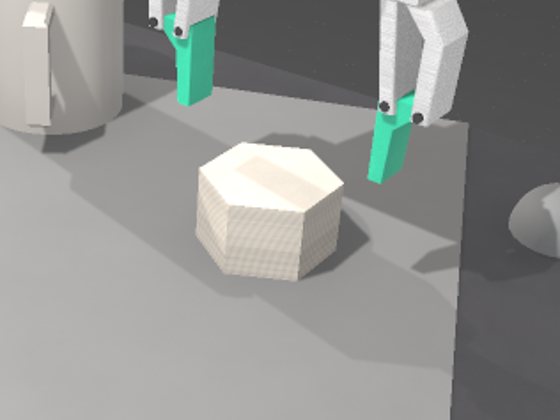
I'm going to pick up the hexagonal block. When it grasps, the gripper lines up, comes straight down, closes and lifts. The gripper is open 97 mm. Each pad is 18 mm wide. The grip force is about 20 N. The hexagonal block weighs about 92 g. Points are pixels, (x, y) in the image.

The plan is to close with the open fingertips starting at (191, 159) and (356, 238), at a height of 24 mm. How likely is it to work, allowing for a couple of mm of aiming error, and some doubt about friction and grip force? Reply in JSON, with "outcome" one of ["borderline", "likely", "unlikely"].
{"outcome": "likely"}
